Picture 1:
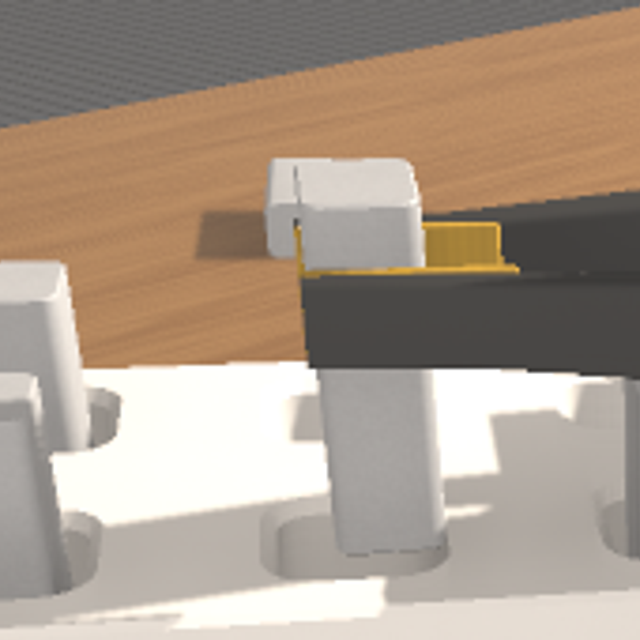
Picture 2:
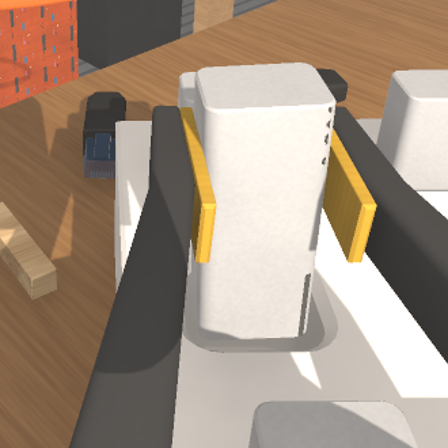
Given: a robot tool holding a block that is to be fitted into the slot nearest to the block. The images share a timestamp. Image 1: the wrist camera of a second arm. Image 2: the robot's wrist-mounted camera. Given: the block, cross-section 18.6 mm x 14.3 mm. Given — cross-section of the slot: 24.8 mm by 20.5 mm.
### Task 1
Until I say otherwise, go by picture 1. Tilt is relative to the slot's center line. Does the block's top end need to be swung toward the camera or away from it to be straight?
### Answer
The top end needs to be swung away from the camera.

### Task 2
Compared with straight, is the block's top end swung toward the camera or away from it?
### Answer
The top end is swung toward the camera.

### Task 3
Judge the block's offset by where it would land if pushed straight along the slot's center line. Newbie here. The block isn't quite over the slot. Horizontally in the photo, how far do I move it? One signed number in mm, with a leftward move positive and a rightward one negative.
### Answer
+4.7 mm

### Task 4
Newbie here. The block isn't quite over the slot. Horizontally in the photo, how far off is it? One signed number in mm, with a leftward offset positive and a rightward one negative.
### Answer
-4.7 mm

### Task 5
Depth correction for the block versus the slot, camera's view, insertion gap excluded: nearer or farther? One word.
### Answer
farther
